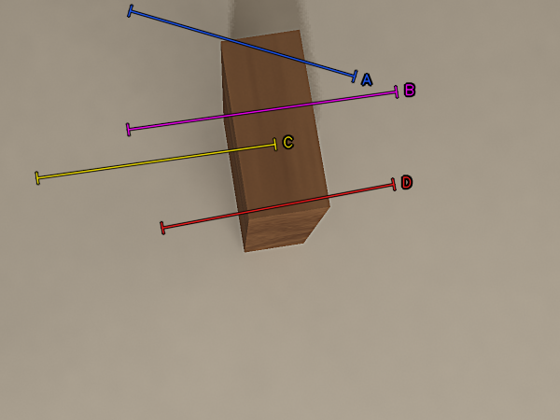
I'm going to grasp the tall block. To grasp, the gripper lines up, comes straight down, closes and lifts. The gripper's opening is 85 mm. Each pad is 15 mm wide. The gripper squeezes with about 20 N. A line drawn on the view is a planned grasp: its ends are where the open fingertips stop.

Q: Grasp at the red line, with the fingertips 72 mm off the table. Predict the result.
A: It's held firmly, and lifts cleanly.
